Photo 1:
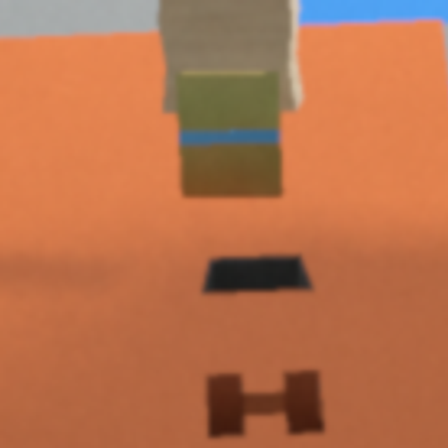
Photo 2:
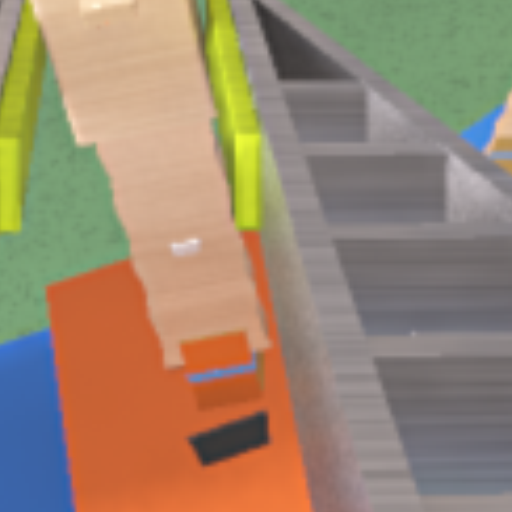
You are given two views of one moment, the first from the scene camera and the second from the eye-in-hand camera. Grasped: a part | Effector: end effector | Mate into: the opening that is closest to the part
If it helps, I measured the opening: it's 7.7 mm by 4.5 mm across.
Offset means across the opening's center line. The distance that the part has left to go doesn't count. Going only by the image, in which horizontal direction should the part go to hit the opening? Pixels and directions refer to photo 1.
Rightward
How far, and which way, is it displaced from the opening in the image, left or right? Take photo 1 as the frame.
1.3 mm left
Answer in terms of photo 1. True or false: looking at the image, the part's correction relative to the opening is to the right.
True
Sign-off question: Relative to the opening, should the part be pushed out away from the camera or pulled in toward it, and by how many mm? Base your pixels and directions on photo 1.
In toward the camera, 1.3 mm
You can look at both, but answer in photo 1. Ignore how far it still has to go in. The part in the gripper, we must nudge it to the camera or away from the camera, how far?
To the camera, 1.3 mm.
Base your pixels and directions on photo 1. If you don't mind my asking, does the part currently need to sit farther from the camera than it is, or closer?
closer
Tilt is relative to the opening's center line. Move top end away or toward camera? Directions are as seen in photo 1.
toward
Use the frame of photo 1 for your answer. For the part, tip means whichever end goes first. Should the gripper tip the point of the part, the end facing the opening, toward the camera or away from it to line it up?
Away from it
